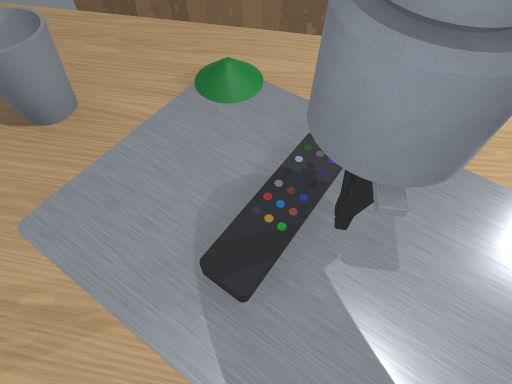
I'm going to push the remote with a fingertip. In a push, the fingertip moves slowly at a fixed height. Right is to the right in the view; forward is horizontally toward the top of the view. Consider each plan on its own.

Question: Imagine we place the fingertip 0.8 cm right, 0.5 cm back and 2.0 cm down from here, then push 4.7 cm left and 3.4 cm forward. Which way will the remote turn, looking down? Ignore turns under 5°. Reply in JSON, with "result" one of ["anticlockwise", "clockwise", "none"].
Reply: {"result": "anticlockwise"}

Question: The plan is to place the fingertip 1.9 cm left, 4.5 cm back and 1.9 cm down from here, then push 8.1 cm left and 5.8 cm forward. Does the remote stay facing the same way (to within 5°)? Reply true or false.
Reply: false

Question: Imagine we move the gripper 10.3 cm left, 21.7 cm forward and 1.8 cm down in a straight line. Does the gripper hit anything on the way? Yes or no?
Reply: Yes

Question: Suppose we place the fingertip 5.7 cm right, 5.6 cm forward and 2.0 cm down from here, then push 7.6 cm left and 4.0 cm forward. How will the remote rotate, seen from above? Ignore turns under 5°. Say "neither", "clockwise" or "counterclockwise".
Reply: counterclockwise

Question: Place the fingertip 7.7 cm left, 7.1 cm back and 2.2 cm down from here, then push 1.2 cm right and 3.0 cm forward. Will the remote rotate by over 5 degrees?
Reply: No.

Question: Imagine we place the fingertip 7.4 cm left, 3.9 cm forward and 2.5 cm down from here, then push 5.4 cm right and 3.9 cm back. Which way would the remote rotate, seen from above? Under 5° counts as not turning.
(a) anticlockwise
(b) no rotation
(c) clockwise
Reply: a

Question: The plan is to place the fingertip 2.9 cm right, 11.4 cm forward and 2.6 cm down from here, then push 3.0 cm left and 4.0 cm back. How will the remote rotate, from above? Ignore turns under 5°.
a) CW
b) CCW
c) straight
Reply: c

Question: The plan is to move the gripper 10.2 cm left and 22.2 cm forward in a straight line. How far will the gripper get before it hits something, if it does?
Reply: All the way

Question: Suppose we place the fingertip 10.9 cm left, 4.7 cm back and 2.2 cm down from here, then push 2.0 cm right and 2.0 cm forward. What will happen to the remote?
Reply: It slides along with almost no turn.

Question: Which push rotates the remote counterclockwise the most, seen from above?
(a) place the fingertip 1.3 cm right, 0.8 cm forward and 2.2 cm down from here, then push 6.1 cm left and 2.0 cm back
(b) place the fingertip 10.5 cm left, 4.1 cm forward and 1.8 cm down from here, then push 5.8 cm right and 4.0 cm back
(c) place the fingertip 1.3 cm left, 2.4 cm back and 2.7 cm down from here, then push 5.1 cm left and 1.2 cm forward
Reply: (b)
